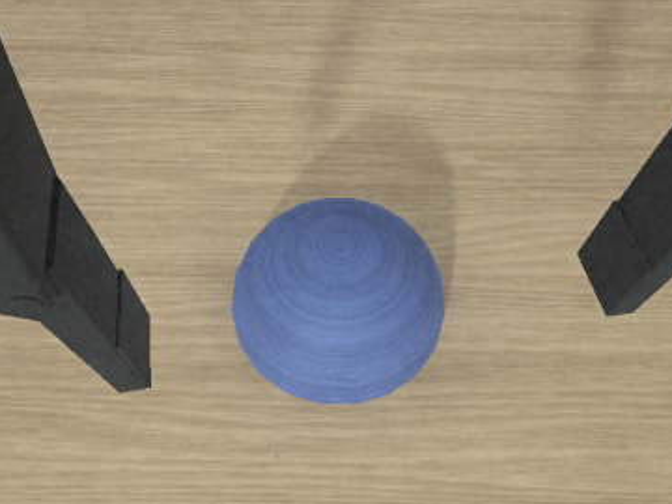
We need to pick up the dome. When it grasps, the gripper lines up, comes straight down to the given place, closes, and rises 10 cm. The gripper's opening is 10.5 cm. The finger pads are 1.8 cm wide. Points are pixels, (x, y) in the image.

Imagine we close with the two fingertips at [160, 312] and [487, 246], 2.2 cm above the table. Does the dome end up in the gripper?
No
